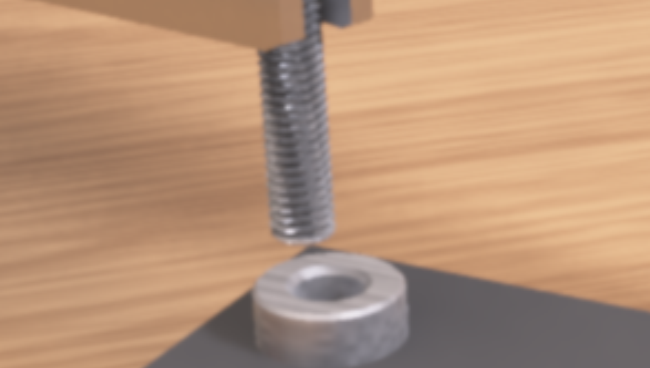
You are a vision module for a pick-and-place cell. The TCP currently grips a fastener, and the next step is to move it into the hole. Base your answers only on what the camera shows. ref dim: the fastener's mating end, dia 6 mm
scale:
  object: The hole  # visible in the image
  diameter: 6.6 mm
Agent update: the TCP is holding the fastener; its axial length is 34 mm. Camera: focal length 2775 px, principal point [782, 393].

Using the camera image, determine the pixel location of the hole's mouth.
[328, 283]

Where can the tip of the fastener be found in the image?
[303, 232]

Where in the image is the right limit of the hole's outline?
[364, 280]

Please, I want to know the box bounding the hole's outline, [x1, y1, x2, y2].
[292, 267, 364, 298]

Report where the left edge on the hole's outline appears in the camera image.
[292, 285]

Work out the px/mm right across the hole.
11.0

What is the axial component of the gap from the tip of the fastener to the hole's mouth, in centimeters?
0.54

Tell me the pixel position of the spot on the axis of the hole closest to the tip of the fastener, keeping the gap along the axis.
[325, 229]

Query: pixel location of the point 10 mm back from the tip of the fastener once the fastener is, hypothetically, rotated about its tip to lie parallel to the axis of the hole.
[296, 129]

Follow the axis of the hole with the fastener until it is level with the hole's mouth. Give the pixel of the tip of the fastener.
[306, 286]

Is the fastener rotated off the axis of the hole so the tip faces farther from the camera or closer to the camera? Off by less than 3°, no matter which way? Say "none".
none

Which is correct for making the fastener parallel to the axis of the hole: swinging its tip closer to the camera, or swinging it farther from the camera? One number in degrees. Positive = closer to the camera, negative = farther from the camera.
0.0
